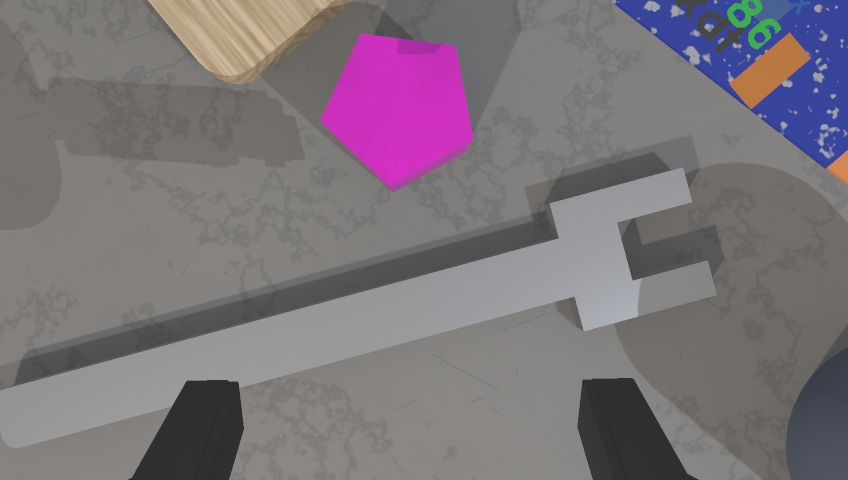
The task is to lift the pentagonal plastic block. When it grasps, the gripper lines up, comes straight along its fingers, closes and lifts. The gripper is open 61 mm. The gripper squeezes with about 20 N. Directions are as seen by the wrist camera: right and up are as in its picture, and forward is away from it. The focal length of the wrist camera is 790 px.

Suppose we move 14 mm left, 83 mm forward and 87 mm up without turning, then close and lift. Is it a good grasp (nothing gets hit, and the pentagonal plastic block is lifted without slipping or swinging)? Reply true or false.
true

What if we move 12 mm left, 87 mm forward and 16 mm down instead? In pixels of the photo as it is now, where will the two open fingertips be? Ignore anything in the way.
(268, 396) and (478, 395)
